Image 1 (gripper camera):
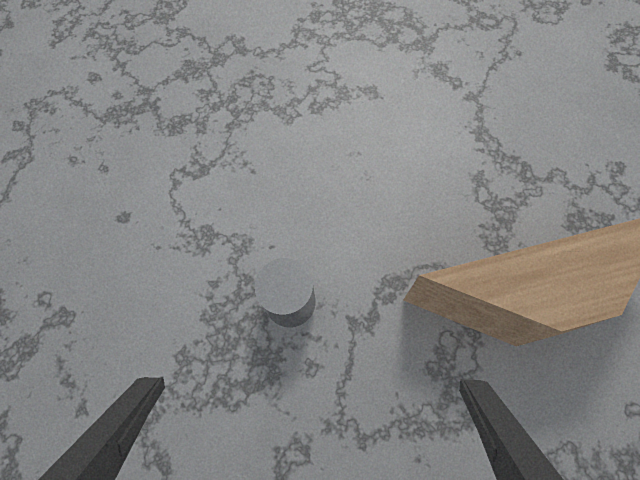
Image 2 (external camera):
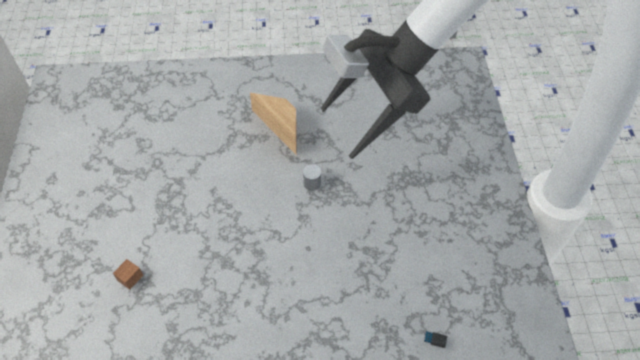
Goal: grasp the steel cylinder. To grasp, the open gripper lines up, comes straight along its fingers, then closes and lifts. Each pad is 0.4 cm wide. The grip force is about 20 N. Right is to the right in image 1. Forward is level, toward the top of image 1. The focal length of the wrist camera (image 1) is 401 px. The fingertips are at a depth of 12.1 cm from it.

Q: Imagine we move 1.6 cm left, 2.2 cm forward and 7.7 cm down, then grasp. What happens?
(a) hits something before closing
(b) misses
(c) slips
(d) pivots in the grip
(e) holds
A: b

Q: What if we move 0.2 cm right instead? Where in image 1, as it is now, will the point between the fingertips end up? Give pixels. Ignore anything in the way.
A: (318, 383)

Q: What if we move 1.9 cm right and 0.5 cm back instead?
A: (373, 400)

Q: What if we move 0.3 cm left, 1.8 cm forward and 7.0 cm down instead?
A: (311, 352)

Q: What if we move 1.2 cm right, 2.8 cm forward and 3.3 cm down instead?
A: (345, 312)

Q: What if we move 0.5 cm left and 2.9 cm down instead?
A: (300, 387)

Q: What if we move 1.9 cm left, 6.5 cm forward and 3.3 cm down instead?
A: (273, 231)

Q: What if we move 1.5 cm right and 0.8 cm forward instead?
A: (357, 354)

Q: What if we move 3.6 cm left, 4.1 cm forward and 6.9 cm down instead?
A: (246, 303)
